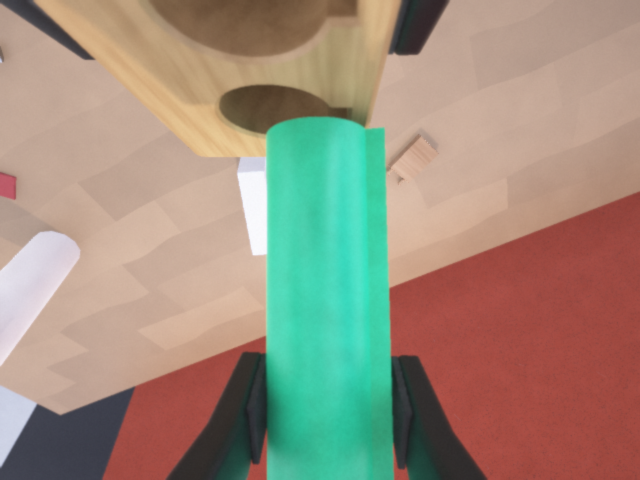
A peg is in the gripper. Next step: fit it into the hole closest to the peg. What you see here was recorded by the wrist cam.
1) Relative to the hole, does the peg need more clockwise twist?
Yes.

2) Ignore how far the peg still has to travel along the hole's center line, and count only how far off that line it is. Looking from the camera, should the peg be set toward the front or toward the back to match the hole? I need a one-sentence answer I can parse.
It should be set toward the front.

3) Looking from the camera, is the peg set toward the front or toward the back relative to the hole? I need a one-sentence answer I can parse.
It is set toward the back.

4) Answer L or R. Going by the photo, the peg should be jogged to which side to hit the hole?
L

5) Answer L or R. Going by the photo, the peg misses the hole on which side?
R

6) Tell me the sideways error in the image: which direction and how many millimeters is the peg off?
Right, 11 mm

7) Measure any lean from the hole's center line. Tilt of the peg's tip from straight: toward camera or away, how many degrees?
Toward, 3°

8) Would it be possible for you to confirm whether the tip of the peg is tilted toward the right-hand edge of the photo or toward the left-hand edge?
It is tilted toward the left-hand edge.
